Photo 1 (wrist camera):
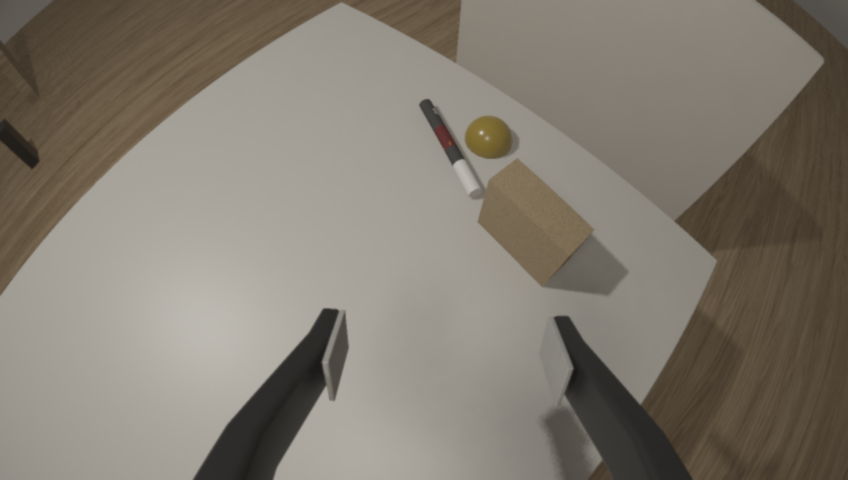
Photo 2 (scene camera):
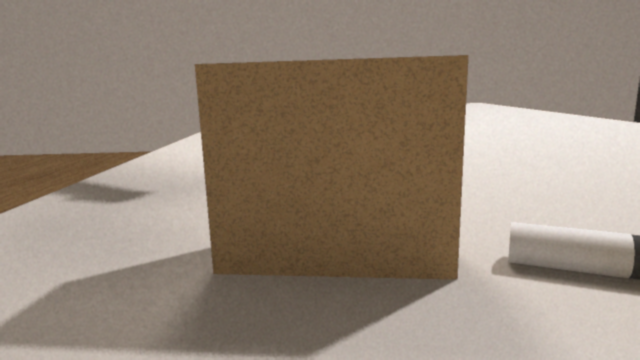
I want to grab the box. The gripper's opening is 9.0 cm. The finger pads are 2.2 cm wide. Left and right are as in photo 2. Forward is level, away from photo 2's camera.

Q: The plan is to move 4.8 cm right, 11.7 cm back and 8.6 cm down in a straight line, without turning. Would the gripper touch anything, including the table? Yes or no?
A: No
